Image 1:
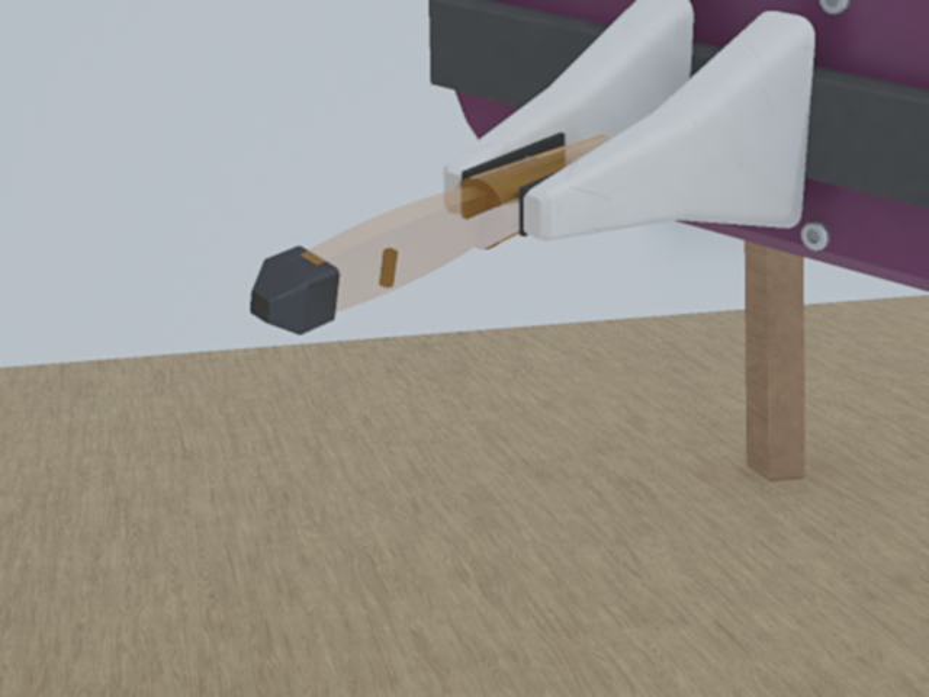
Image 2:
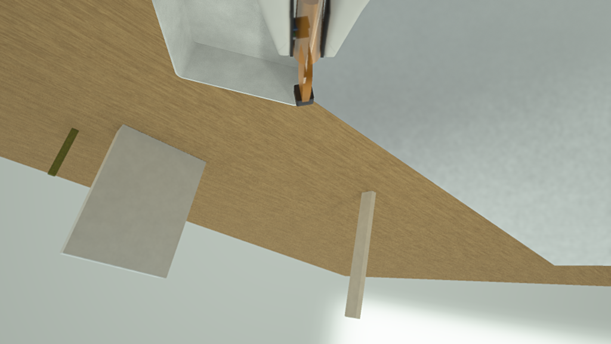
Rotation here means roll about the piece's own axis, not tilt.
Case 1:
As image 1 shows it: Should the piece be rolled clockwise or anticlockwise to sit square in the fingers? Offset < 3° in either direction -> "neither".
Anticlockwise

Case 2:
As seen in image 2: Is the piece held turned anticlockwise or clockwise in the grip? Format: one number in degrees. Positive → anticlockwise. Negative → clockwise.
11

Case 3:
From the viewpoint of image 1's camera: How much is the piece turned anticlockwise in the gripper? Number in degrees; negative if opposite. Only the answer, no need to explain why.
-11

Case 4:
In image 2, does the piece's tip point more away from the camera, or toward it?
Away
